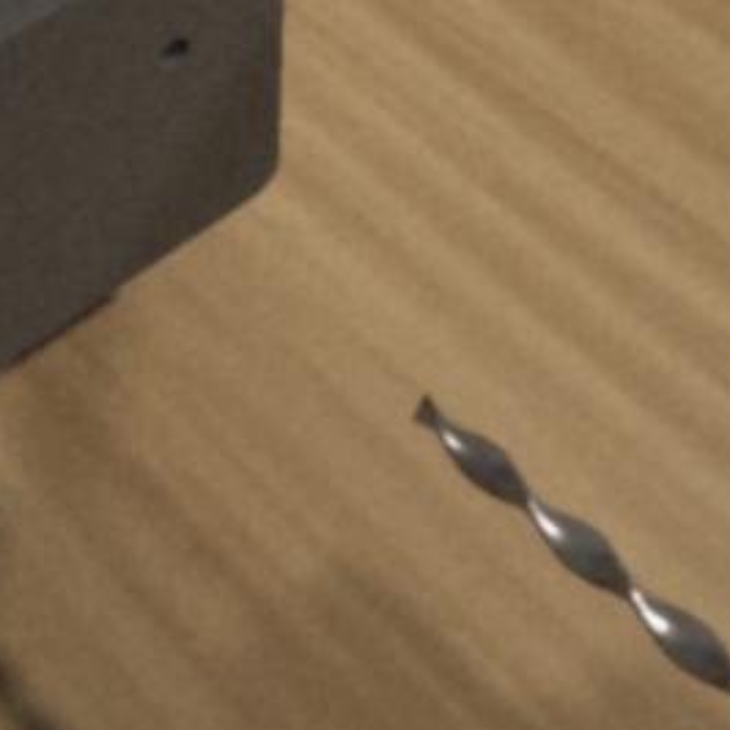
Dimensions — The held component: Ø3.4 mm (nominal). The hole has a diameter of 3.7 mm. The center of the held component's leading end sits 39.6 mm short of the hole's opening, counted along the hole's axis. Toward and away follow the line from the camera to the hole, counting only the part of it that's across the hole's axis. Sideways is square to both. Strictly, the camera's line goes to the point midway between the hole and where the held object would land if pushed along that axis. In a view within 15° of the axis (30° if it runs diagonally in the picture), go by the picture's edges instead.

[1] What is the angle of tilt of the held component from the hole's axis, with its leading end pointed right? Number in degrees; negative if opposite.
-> -6

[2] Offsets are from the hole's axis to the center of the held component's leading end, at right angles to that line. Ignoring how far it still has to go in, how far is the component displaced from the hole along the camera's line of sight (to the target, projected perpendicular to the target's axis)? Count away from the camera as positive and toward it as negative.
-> -3 mm
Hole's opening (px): [173, 53]
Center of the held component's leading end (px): [420, 407]
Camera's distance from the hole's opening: 13.9 cm
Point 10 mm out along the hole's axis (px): [240, 122]
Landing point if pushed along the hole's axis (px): [119, 83]
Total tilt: 6 deg
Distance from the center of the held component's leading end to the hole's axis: 6 mm
